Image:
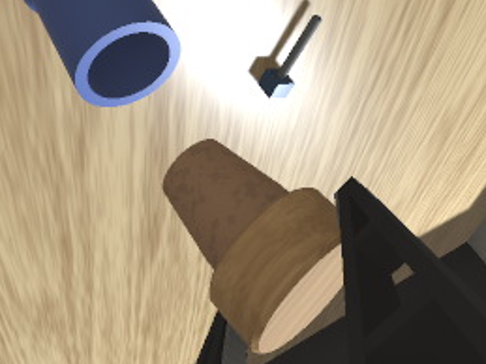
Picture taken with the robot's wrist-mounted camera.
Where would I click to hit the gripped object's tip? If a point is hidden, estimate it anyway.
(192, 168)
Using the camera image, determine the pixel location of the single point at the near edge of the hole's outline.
(114, 40)
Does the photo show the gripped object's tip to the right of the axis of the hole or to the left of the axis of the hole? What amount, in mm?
right, 0.2 mm
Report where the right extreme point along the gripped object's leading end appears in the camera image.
(219, 144)
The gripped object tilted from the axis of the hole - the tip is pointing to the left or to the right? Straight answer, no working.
left
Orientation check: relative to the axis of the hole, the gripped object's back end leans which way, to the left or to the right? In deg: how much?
right, 11°
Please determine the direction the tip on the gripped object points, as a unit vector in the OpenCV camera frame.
[-0.66, -0.53, 0.54]
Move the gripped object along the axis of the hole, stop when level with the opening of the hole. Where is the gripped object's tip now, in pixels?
(131, 66)
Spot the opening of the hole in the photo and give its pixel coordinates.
(130, 66)
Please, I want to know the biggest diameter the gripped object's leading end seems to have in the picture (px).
74 px
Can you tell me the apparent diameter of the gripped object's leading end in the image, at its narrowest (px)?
35 px
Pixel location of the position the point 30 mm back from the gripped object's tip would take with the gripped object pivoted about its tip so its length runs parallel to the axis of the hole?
(261, 281)
